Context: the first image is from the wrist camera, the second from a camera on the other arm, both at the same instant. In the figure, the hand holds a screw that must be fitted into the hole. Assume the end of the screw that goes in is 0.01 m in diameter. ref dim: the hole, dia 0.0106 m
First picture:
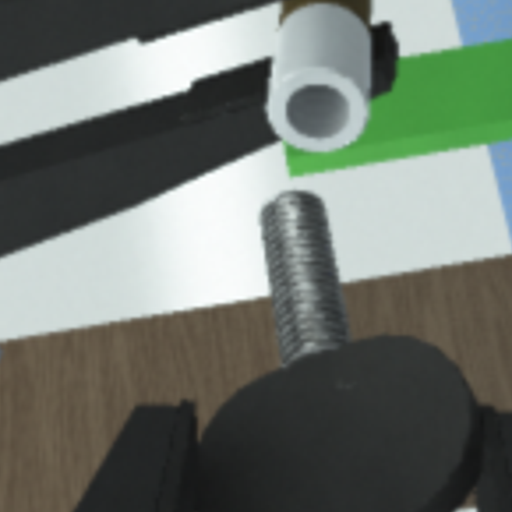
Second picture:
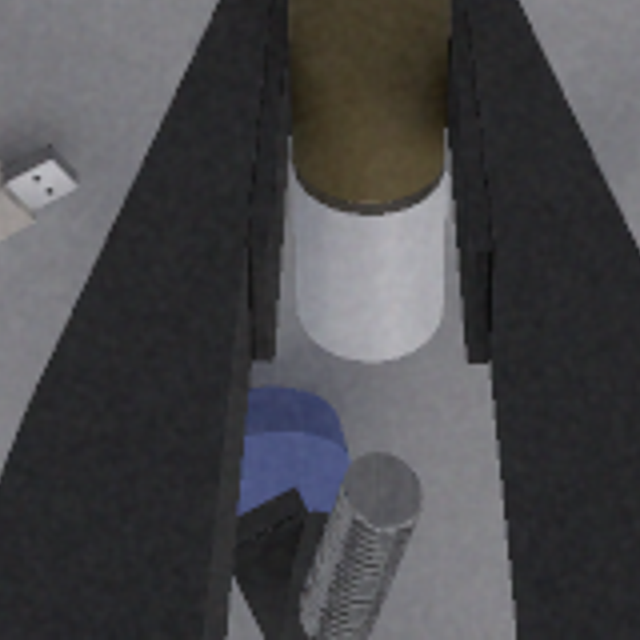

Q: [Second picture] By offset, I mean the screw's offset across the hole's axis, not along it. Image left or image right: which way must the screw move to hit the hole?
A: Image left

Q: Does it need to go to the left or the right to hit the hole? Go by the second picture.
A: left
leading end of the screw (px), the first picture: [292, 211]
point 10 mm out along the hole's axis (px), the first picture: [315, 147]
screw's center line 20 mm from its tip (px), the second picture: [349, 580]

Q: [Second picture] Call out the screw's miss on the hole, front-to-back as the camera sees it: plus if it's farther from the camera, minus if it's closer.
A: -2.0 mm

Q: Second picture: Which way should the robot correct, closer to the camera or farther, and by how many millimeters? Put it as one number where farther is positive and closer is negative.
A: +2.0 mm
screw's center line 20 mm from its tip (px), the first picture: [311, 321]
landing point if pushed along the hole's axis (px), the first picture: [302, 107]
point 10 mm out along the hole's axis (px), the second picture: [370, 370]
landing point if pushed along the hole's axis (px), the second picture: [384, 319]

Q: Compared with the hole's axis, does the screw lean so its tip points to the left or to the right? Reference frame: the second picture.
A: right

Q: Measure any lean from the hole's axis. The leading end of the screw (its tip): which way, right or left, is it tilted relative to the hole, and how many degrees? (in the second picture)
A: Right, 13°
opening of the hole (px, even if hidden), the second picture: [370, 305]
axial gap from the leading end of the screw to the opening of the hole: 27.1 mm
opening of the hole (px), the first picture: [318, 111]

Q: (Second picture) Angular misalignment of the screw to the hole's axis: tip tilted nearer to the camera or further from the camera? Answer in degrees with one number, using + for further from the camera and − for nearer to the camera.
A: -7

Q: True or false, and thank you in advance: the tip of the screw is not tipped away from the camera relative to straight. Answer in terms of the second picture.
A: True
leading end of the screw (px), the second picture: [384, 488]

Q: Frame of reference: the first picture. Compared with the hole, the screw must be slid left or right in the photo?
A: Right
